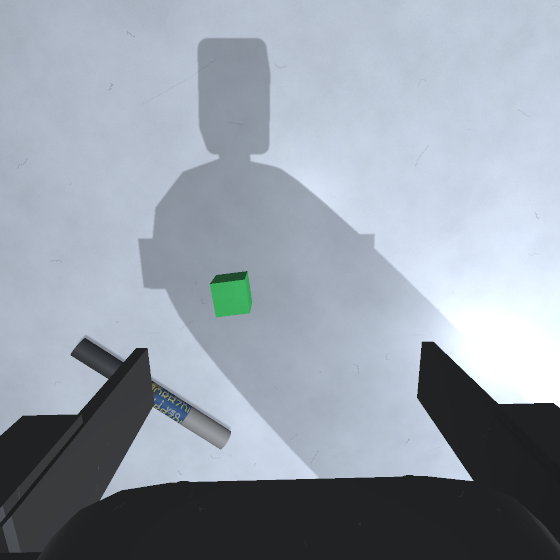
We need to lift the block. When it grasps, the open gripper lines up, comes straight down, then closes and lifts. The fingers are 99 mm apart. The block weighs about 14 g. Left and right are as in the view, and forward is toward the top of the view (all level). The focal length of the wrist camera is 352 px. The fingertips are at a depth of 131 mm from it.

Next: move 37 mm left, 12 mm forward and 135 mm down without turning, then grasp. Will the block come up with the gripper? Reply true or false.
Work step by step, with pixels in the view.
Open fingertips: (163, 267) and (298, 264)
Their height above the table: 9 mm
Way in: clear.
The fingers overlap it by 18 mm from their tips.
Width at the pads: 24 mm
Once gripped, the pads press on it head-on.
Weight: about 14 g
Center of mass: (232, 293), 12 mm horizontally from the middle of where it's gripped
The pads can hold that.
Answer: true

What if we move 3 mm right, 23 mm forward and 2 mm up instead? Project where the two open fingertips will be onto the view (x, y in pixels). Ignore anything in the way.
(154, 318) and (436, 312)

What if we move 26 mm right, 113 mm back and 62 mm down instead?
(244, 488) and (403, 484)
